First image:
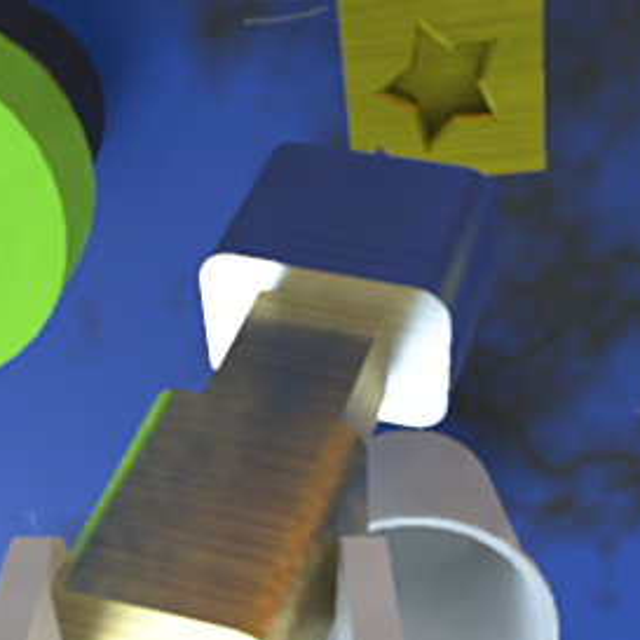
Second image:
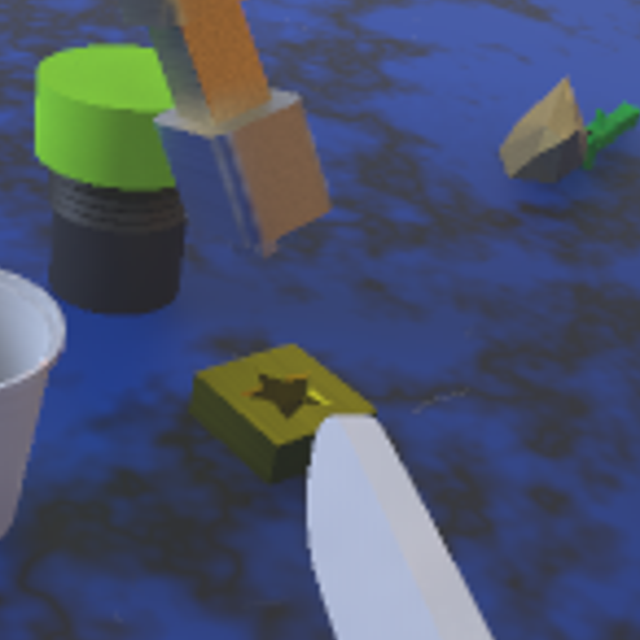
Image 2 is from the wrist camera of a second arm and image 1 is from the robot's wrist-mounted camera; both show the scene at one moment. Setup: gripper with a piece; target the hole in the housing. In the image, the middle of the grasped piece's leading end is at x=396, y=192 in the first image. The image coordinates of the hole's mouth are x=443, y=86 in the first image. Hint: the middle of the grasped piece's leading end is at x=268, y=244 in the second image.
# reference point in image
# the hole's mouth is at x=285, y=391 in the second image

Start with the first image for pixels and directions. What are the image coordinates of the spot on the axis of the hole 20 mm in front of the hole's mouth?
x=449, y=124
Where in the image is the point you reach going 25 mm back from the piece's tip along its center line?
x=335, y=320
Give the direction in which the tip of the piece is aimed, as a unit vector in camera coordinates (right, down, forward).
[0.33, -0.75, 0.58]
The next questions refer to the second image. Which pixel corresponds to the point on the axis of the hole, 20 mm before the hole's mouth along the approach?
x=301, y=308
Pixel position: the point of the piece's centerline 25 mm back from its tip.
x=231, y=127
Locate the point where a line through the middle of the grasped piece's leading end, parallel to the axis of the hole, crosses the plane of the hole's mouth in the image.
x=247, y=378
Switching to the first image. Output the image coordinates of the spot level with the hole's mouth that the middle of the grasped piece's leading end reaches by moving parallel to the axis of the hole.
x=394, y=123
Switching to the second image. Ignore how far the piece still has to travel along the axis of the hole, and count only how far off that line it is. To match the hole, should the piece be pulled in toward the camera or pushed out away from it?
Pulled in
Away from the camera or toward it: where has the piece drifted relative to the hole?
Away from it
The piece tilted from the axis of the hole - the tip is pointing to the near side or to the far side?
near side
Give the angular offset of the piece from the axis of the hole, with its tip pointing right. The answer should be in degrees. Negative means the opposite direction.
24
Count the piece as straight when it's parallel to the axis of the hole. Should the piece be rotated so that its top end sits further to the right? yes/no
yes
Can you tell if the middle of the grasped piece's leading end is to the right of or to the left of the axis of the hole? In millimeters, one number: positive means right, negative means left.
-8.3
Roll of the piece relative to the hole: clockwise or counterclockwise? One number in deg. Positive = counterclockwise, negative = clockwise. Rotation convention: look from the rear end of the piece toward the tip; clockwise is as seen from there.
-7
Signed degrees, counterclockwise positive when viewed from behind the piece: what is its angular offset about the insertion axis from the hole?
-7
